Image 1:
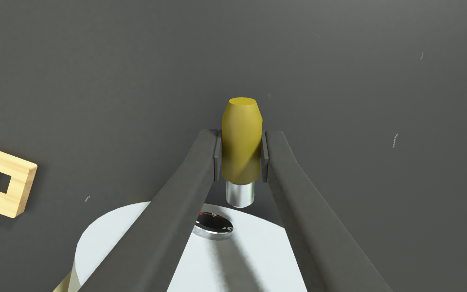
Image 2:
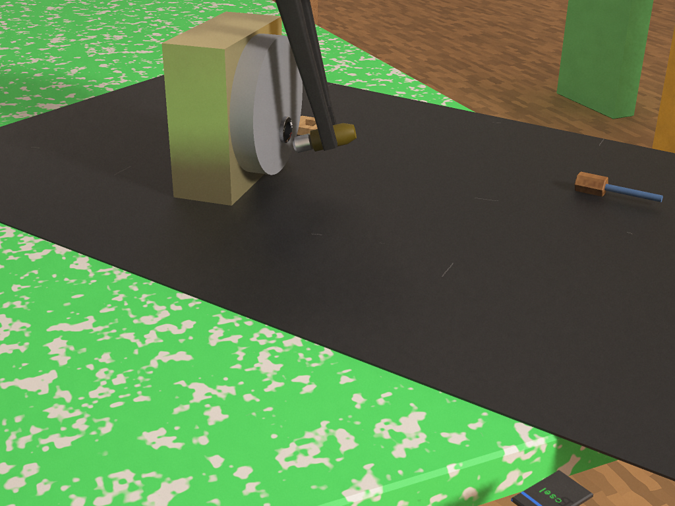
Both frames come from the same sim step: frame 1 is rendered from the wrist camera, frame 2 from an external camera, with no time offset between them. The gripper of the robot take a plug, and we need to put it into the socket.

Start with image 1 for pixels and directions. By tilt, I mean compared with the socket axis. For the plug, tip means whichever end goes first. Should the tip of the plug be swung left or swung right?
It should be swung left.
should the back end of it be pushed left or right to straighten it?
right
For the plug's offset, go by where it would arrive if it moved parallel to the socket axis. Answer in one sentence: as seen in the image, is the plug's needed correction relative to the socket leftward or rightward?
Its needed correction is leftward.
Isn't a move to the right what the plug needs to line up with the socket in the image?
No
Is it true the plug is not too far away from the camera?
No
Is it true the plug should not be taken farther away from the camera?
Yes
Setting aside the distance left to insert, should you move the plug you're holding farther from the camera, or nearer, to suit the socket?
Nearer
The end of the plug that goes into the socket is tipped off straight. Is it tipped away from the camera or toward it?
away
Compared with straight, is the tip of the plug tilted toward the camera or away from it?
The tip is tilted 17.1° away from the camera.
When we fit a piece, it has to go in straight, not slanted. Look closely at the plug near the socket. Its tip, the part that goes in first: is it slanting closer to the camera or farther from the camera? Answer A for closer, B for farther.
B
